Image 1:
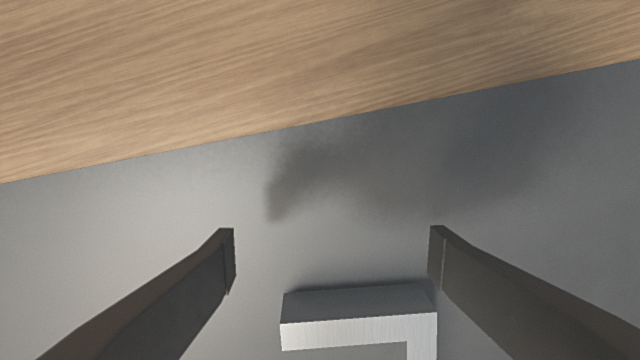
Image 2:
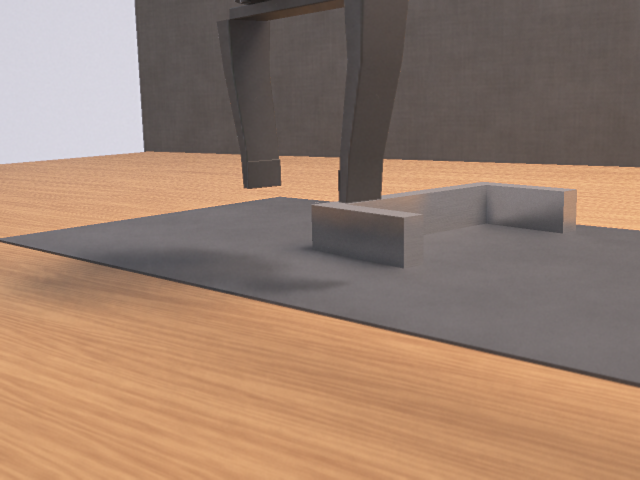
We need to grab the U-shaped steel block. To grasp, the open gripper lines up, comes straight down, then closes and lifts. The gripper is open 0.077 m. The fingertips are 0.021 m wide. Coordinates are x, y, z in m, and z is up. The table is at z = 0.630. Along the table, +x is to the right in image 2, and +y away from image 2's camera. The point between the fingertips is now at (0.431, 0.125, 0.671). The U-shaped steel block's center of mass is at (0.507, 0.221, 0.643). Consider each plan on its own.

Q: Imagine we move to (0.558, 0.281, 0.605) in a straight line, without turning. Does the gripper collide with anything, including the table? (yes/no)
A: yes

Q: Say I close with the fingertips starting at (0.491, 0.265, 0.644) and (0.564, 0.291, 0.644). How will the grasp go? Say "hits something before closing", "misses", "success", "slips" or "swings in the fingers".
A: slips

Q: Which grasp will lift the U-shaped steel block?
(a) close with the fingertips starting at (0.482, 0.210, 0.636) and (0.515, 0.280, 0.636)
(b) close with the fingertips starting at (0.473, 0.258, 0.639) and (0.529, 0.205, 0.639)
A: (b)

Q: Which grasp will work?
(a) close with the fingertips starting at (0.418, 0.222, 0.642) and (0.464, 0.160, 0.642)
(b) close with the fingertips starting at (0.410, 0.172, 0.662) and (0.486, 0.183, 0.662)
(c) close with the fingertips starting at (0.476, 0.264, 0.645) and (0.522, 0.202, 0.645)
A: (c)

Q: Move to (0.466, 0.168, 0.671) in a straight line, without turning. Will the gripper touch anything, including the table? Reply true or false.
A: false
